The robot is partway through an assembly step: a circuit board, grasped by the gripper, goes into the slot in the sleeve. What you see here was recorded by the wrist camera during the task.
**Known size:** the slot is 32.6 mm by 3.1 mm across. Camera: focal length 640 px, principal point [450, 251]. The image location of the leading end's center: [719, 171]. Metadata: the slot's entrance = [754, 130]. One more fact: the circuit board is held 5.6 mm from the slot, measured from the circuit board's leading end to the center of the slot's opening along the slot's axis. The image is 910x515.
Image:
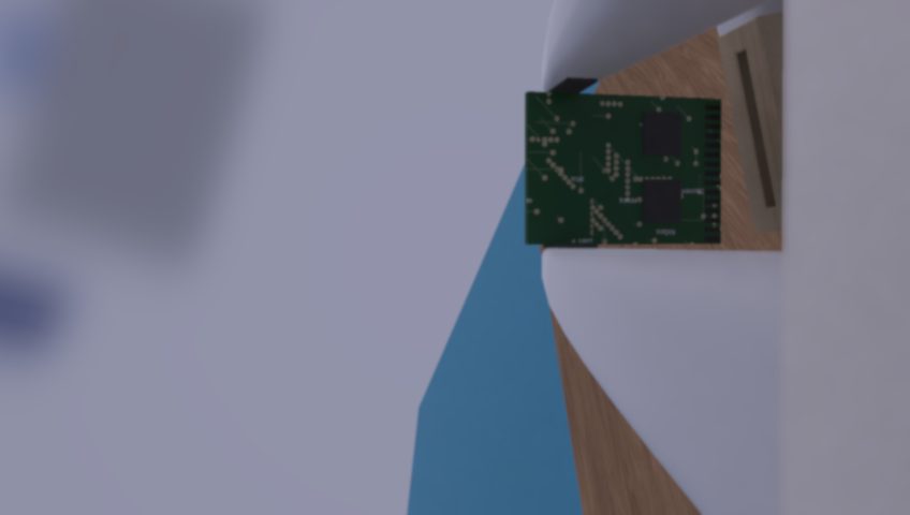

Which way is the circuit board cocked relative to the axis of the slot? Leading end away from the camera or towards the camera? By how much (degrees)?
Towards, 0.7 deg
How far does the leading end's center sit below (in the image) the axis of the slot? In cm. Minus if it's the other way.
0.7
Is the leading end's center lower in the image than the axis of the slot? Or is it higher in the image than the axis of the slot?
Lower
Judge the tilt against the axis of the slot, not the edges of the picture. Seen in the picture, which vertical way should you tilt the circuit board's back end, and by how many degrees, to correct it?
Down, 12.5°
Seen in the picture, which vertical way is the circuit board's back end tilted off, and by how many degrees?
Up, 12.5°
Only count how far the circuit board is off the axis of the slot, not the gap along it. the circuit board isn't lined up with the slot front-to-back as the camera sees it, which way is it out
back, away from the camera
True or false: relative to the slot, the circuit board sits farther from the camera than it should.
True
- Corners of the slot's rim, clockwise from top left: [735, 54], [744, 50], [775, 207], [764, 208]
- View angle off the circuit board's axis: 57.4 deg
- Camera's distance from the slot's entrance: 14.9 cm
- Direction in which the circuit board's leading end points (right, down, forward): [0.98, -0.01, 0.17]
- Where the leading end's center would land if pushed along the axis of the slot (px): [742, 166]
